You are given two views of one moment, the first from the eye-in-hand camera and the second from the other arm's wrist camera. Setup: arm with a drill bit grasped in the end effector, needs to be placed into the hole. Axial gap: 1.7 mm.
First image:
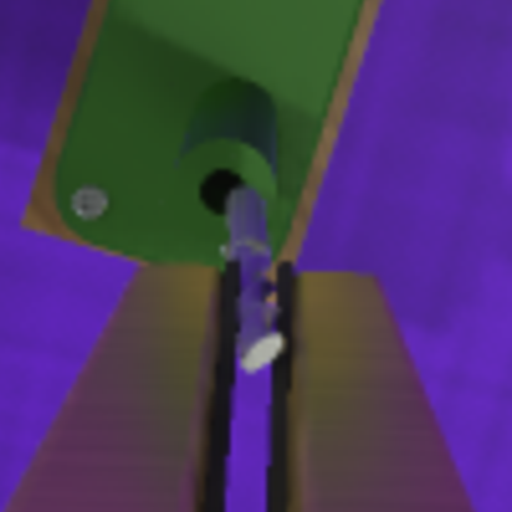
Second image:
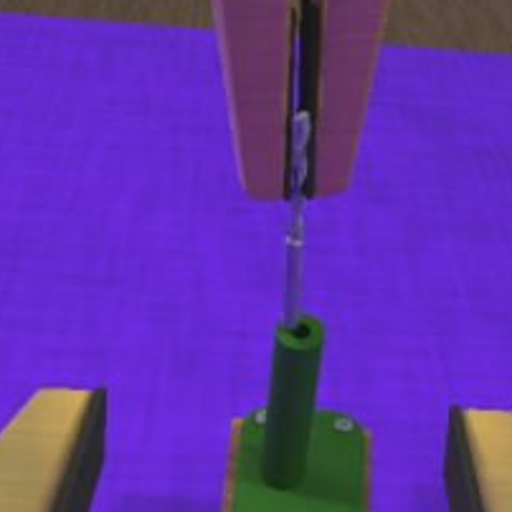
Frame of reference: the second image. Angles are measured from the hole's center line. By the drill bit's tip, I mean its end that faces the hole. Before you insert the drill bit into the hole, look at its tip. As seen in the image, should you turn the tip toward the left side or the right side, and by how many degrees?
The left side, 2 degrees

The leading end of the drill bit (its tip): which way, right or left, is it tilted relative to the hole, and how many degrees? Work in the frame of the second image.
Right, 2°

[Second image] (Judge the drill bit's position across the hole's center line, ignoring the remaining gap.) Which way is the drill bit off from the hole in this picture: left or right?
left

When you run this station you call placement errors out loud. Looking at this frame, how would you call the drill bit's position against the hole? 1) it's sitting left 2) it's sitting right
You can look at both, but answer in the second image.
1

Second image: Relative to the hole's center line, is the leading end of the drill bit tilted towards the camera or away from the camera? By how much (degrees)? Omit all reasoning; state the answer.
away, 1°

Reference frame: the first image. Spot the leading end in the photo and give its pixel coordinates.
x=244, y=202

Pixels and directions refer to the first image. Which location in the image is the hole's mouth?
x=222, y=191

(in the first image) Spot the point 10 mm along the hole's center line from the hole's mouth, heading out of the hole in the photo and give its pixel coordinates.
x=219, y=211

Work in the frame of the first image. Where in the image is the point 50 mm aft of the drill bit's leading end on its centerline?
x=260, y=334

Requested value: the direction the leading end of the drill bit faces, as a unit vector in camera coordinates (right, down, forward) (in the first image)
[-0.08, -0.07, 0.99]

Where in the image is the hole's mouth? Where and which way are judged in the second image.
x=300, y=330

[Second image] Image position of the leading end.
x=289, y=324

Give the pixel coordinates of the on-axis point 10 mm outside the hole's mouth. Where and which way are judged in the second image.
x=304, y=297

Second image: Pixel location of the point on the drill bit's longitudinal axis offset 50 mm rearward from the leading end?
x=300, y=138

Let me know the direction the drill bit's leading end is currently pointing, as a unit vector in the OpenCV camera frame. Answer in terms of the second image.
[-0.07, 0.75, 0.66]

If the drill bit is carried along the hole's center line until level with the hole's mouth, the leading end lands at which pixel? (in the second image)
x=289, y=329

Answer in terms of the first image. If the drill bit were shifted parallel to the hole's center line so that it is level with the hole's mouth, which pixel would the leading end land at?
x=245, y=199

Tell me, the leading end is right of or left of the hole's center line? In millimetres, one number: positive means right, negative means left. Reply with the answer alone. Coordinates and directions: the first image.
2.2

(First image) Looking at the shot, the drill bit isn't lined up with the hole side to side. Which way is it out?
Right
